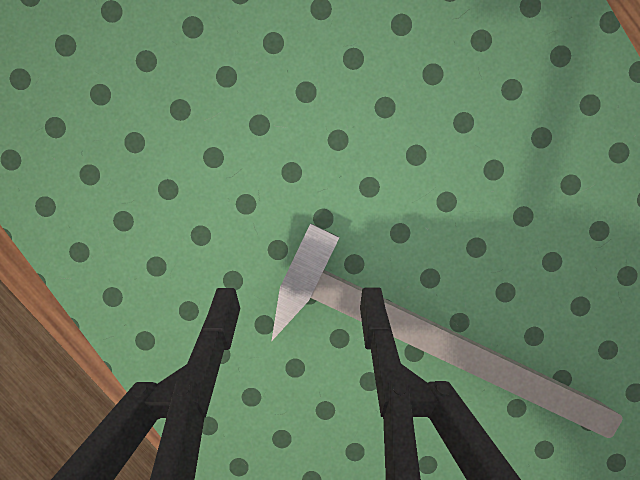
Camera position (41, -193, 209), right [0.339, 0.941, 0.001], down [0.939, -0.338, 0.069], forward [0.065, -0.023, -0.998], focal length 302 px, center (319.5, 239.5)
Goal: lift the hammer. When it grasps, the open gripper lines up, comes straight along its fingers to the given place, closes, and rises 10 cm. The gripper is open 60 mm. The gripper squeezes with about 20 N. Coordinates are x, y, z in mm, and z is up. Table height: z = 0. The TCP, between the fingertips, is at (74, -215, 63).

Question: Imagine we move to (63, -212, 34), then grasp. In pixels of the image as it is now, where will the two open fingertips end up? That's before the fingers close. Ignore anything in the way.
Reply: (250, 265) and (353, 265)

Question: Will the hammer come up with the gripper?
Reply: No

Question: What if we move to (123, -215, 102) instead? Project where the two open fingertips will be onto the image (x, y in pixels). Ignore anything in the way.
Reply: (257, 448) and (418, 448)

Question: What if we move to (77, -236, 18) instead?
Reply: (229, 295) and (322, 294)

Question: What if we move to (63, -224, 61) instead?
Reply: (215, 282) and (336, 282)

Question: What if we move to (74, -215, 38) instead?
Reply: (250, 286) and (354, 286)

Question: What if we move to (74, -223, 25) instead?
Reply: (243, 286) and (340, 286)

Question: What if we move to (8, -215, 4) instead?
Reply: (227, 184) and (316, 184)

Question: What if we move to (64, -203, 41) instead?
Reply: (264, 265) and (371, 264)
